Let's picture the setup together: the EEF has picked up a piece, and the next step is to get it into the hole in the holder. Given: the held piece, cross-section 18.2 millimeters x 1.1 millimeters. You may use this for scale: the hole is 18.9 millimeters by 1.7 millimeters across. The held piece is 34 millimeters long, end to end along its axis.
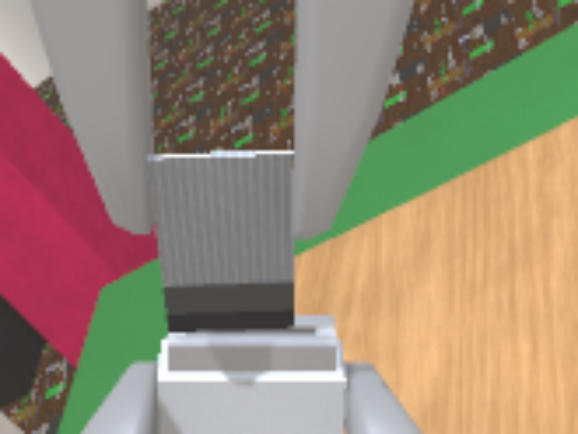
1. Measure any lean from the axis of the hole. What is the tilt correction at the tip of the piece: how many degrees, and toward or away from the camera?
15° toward the camera

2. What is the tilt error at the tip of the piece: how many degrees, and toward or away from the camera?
15° away from the camera

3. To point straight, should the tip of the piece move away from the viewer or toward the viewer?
toward

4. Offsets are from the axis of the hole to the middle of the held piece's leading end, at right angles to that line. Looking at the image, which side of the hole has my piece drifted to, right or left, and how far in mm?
Left, 3 mm

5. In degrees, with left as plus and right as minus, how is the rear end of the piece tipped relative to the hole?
+2°

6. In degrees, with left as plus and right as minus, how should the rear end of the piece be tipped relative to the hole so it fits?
-2°

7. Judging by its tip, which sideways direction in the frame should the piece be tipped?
Left

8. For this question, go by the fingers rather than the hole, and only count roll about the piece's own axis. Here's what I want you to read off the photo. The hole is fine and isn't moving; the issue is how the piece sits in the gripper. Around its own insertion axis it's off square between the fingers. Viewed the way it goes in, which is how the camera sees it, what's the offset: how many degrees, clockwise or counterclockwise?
4 degrees counterclockwise

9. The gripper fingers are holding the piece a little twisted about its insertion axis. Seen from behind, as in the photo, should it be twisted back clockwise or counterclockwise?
Clockwise

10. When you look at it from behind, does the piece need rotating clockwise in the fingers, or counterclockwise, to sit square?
clockwise

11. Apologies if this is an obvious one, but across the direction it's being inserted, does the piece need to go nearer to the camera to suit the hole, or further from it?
further

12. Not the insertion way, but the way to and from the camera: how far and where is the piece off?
2 mm too close to the camera
